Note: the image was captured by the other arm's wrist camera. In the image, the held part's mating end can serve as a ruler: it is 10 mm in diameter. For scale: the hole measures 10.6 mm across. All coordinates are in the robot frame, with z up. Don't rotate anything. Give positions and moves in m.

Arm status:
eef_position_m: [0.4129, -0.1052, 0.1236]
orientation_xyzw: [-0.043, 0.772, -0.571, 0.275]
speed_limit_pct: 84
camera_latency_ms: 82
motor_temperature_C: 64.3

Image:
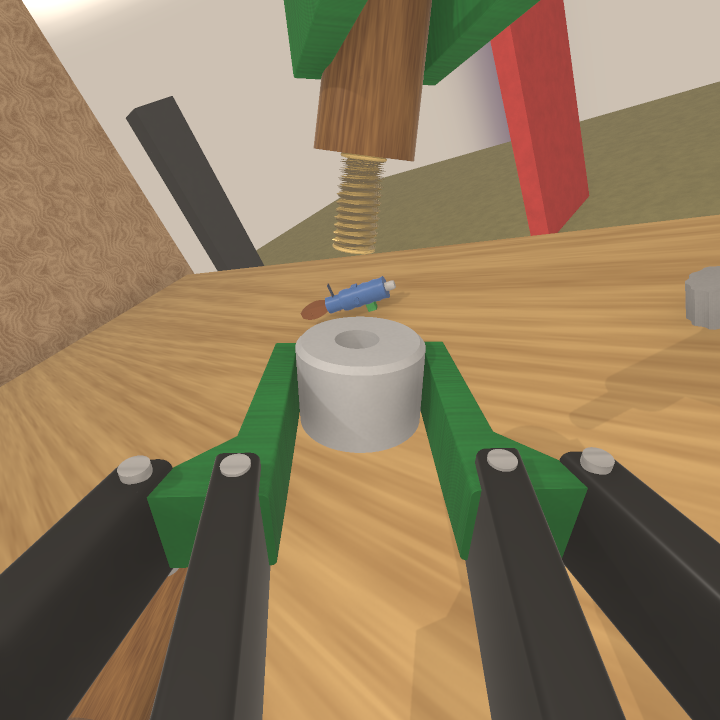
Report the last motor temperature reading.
64.3 C

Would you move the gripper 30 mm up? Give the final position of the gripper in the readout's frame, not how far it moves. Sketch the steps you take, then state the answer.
Now at [0.4129, -0.1052, 0.1236]
Move by [0.0000, 0.0000, 0.0300]
x: 0.4129 + 0.0000 = 0.4129
y: -0.1052 + 0.0000 = -0.1052
z: 0.1236 + 0.0300 = 0.1536
So: [0.4129, -0.1052, 0.1536]
